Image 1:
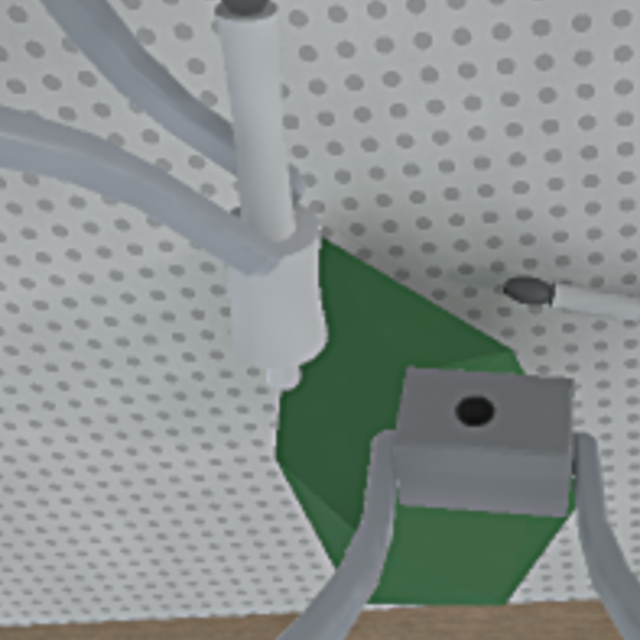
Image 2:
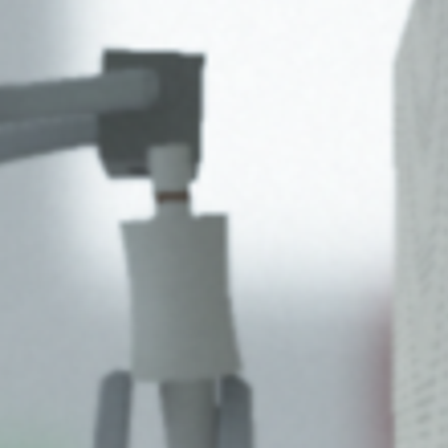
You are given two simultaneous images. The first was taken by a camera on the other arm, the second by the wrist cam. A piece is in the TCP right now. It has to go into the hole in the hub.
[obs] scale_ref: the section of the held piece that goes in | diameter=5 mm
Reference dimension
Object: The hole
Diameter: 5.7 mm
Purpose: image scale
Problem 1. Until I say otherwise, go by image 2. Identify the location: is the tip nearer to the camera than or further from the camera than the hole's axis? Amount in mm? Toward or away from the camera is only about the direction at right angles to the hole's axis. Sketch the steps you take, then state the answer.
Image 2: tip at (168, 147), hole at (146, 171)
Image 1: tip at (283, 379), hole at (475, 410)
Let g be the gap along the axis, d the offset away from image 2's camera, and s the offset to the right in image 2
s ≈ 2.8 mm
In image 2 it looks -3.1 mm out along the axis: 0.99 g + 0.12 d = -3.1
In image 1 it looks -29.0 mm across the axis (right is positive): 0.99 d + 0.12 s = -29.0
Solving: g = 0.5 mm, d = -29.6 mm
Final answer: 29.6 mm nearer
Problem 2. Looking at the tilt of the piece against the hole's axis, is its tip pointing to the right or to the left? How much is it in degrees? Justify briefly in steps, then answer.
Tip at (168, 147)
30 mm back along its center line: (187, 391)
If it were straight, that would be at (158, 392)
The difference has a component of 29.8 px to the right
At about 8.22 px/mm, that's 29.8 / 8.22 = 3.6 mm
Its rear end leans asin(3.6 / 30) = 7° that way, so its tip points to the left
Final answer: 7 degrees left
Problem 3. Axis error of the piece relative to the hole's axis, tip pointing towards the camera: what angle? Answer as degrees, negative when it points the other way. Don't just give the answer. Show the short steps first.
If it were straight, the piece would be seen about 82° from end-on
It's seen about 85° from end-on
Its rear end leans 85 - 82 = 3° further from the camera, so its tip points nearer to the camera
Final answer: 3
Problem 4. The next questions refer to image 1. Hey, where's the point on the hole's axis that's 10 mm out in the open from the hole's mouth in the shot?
(474, 366)
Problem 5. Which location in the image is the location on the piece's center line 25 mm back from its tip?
(270, 246)
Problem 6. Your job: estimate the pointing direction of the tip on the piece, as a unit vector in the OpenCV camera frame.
[-0.04, 0.78, 0.62]
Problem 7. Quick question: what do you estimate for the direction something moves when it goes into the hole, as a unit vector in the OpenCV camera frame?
[0.02, 0.71, 0.70]
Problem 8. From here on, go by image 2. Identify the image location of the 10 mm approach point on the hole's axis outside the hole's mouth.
(143, 238)
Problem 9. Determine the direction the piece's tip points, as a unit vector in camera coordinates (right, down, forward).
[-0.08, -0.99, 0.07]
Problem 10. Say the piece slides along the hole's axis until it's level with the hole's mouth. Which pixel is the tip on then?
(168, 143)
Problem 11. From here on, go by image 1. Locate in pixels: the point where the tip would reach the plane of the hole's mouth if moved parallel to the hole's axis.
(284, 381)
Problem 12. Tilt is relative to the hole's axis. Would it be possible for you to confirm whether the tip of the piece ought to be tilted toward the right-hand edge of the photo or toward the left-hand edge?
It ought to be tilted toward the right-hand edge.
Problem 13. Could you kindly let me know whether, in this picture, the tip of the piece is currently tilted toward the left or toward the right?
The tip is tilted toward the left.
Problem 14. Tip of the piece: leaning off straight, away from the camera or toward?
Toward
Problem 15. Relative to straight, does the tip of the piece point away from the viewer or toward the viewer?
toward
